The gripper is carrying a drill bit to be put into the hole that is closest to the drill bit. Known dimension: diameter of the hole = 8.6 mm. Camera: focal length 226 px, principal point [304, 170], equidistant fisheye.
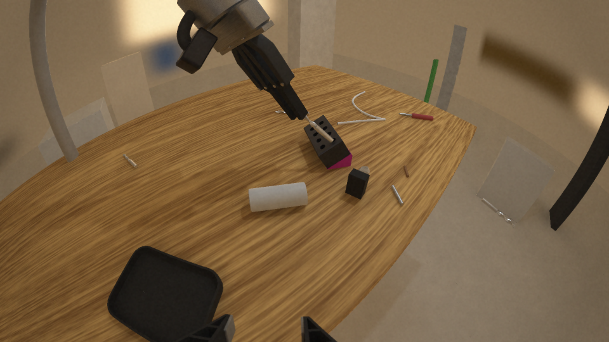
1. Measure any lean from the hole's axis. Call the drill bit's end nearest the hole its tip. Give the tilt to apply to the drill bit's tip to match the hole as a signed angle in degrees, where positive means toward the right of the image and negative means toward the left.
-14°

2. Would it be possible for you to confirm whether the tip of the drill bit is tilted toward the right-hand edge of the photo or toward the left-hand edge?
It is tilted toward the right-hand edge.

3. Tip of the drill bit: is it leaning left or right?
Right.

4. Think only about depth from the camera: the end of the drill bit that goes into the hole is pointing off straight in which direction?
Toward the camera

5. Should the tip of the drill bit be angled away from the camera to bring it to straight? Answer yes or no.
yes
